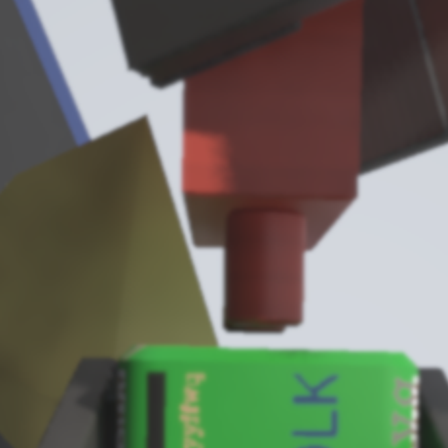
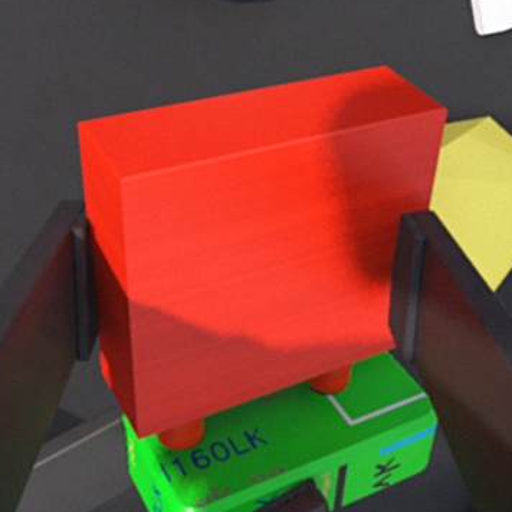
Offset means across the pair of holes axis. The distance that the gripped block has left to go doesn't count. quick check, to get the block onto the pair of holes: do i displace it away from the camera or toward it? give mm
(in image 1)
away from the camera, 1 mm
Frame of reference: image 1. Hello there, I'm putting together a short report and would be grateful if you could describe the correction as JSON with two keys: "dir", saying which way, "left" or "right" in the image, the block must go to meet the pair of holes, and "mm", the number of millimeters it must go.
{"dir": "left", "mm": 2}
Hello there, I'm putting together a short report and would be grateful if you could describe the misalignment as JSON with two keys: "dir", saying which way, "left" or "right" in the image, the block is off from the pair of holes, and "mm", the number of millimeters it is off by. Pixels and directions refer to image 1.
{"dir": "right", "mm": 2}
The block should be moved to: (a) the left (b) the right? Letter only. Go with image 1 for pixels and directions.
a
